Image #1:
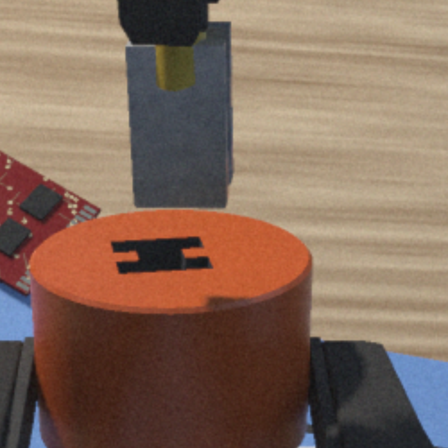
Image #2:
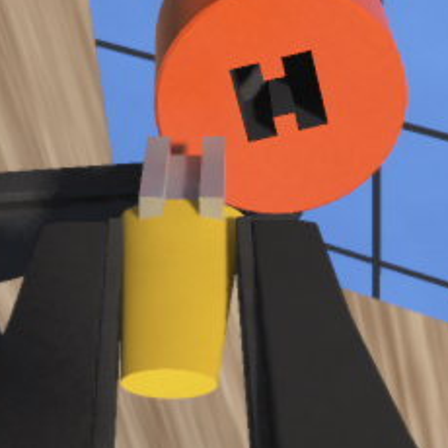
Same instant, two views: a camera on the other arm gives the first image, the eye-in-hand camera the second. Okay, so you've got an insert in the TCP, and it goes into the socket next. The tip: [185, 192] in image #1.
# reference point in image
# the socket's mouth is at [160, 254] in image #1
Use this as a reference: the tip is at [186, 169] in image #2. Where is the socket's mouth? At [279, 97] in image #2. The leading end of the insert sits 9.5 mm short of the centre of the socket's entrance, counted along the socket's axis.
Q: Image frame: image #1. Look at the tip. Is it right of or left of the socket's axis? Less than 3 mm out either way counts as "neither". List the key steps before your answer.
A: Tip at [185, 192], socket at [160, 254]
Gap along the axis ≈ 9.5 mm
Pushed straight in, it lands at [186, 295]
Its miss has a component of 24.9 px right
Scale that way ≈ 10.9 px/mm
Offset = 24.9 / 10.9 = 2.3 mm
Answer: neither
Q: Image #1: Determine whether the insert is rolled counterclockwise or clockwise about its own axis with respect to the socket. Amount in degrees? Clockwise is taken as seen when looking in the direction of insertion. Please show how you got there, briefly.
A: Across its tip, its midline runs from [140, 192] to [230, 192]
Matched to the socket, that would run from [140, 196] to [229, 188]
So it's rolled about 14° clockwise
Answer: clockwise, 14°
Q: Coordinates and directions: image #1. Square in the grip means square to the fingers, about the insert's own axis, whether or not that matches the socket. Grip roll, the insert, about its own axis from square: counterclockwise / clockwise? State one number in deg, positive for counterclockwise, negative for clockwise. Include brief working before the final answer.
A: Across its tip, its midline runs from [140, 192] to [230, 192]
Square in the fingers, that would run from [140, 192] to [230, 192]
So it's rolled about 0°
Answer: 0
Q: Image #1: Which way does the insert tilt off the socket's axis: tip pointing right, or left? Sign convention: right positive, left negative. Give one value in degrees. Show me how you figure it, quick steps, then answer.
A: Tip at [185, 192]
10 mm back along its center line: [181, 77]
If it were straight, that would be at [184, 75]
The difference has a component of 3.1 px left
At about 12.21 px/mm, that's 3.1 / 12.21 = 0.3 mm
Its rear end leans asin(0.3 / 10) = 2° that way, so its tip points right
Answer: 2
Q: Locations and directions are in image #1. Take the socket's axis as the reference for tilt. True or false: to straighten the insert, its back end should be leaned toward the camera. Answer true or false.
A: false
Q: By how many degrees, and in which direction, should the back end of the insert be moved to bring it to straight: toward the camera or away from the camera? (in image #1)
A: 3°, away from the camera
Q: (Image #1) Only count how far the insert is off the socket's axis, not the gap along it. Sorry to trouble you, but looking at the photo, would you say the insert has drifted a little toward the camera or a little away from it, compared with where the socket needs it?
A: toward
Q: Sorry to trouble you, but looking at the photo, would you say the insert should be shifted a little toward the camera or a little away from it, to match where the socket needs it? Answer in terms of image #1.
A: away
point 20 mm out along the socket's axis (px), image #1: [156, 43]
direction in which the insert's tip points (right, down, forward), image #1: [0.04, 0.88, 0.47]
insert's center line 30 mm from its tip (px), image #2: [173, 330]
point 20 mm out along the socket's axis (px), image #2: [293, 186]
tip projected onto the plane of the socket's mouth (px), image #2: [185, 127]
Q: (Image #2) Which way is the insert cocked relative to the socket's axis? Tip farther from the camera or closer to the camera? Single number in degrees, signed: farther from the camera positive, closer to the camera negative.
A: 1
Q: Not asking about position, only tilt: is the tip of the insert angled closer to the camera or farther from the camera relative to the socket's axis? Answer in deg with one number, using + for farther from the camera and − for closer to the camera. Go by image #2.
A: 1
